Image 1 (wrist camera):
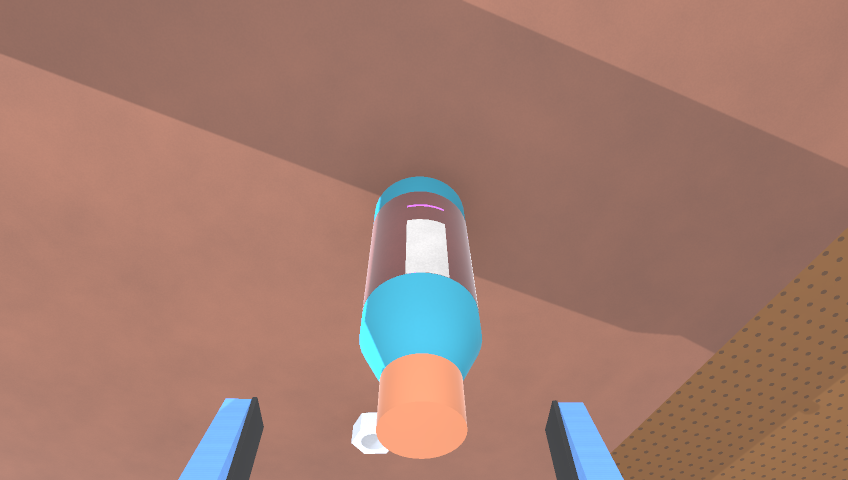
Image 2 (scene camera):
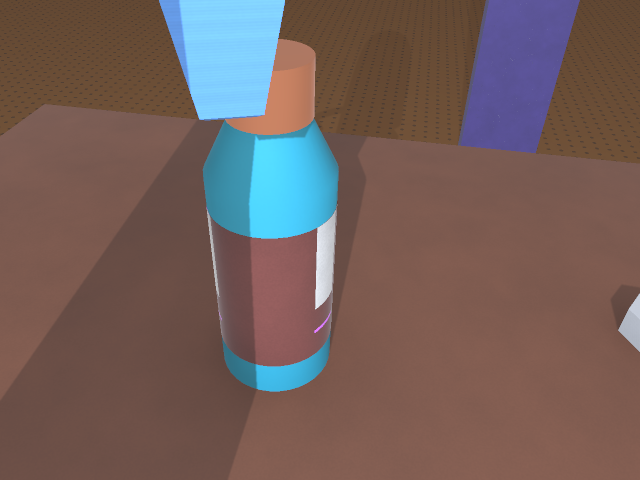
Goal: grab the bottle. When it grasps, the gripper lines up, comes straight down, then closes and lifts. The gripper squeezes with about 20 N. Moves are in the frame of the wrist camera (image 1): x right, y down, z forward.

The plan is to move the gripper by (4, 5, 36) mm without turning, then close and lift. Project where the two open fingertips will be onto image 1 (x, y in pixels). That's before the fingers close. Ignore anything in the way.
(304, 392) and (535, 394)

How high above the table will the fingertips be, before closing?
104 mm

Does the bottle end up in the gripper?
Yes.
